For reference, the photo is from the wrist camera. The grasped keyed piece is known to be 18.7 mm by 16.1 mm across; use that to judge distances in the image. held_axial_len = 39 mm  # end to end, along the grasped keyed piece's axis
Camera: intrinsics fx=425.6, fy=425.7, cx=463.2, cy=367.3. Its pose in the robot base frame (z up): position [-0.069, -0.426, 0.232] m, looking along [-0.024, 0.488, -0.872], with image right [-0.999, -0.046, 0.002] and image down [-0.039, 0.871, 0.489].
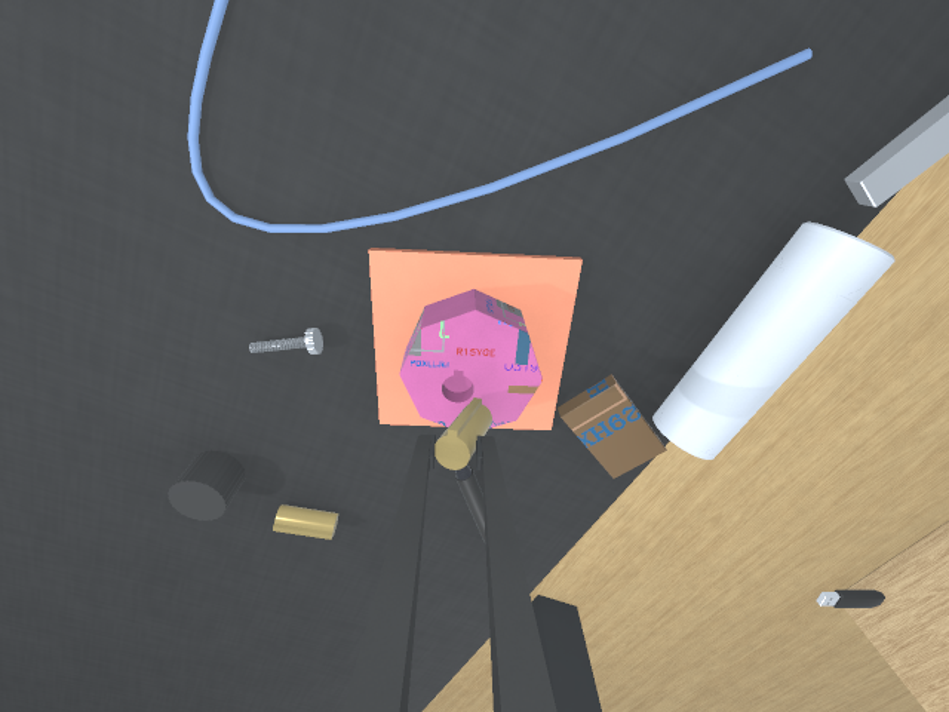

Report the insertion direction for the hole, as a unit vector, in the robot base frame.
[0.00, 0.00, -1.00]
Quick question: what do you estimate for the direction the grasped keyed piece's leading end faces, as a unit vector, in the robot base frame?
[-0.31, 0.19, -0.93]
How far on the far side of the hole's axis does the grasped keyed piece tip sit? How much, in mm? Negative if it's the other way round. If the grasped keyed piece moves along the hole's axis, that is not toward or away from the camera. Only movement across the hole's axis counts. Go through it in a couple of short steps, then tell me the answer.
Leading end at [476, 417], hole at [457, 389]
Gap along the axis ≈ 5.1 mm
Pushed straight in, it lands at [476, 411]
Its miss has a component of 22.9 px away from the camera
Scale that way ≈ 1.63 px/mm
Offset = 22.9 / 1.63 = 14.0 mm
=> 14.0
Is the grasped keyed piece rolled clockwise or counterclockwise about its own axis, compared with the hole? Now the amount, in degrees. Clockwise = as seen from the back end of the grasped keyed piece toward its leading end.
Counterclockwise, 1°
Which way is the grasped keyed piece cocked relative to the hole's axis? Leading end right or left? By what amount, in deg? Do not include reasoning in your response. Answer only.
Right, 17°
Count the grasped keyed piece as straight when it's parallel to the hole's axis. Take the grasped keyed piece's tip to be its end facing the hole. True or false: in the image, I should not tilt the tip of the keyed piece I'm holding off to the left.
False
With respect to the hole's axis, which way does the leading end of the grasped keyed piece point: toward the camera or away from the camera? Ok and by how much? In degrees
Away, 13°
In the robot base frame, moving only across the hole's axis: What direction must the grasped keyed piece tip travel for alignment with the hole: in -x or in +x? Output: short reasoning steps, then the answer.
Move right ≈ -9.5 mm, along [-1.00, -0.06, 0.00]
Move away from the camera ≈ -14.1 mm, along [-0.06, 1.00, 0.00]
x: -9.5 × -1.0 + -14.1 × -0.06 = 10.3 mm
=> +x
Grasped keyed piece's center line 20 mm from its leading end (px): [465, 433]
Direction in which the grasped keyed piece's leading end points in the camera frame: [0.30, -0.28, 0.91]
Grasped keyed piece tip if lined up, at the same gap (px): [457, 394]
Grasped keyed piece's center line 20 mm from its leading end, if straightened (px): [478, 442]
